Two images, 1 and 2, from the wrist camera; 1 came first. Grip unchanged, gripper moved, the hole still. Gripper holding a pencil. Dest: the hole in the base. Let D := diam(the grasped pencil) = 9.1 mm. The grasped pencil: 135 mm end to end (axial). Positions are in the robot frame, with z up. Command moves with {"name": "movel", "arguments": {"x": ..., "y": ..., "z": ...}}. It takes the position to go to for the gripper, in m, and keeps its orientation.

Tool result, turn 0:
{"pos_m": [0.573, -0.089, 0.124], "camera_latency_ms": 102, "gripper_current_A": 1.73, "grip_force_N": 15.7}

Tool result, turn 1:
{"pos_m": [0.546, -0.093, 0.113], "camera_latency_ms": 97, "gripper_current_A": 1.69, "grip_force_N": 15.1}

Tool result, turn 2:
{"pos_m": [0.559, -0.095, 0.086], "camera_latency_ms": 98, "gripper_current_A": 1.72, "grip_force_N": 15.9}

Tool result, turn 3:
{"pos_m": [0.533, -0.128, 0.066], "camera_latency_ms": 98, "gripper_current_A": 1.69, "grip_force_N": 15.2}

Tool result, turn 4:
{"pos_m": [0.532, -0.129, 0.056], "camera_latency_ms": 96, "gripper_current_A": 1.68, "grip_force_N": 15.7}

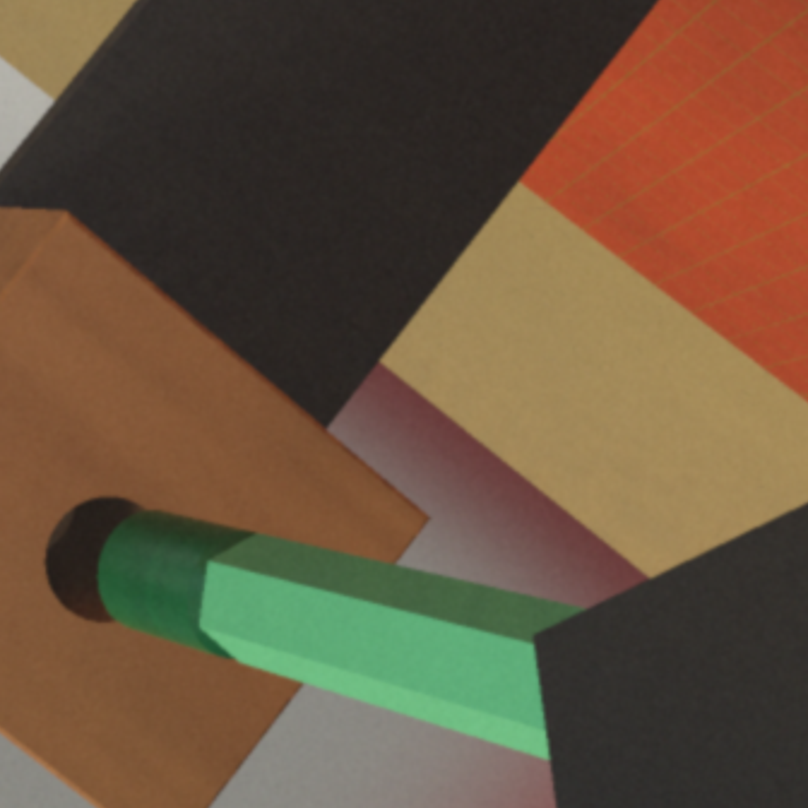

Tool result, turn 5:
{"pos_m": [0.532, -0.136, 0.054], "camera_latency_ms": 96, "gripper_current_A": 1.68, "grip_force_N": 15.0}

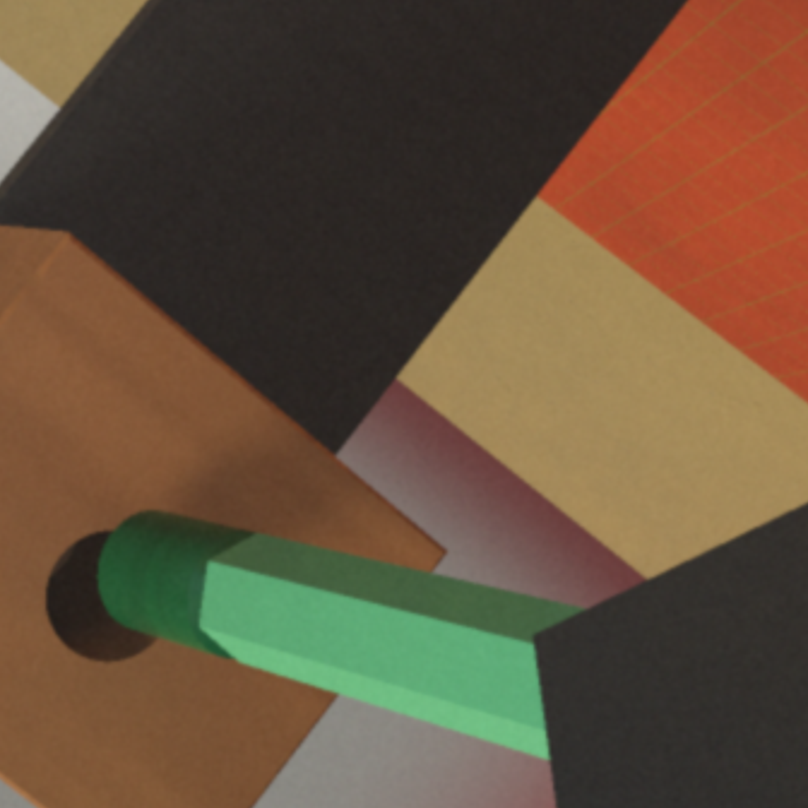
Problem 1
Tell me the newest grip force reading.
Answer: 15.0 N
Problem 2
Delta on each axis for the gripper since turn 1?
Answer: [-0.014, -0.043, -0.059]
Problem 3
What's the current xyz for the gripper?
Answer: [0.532, -0.136, 0.054]
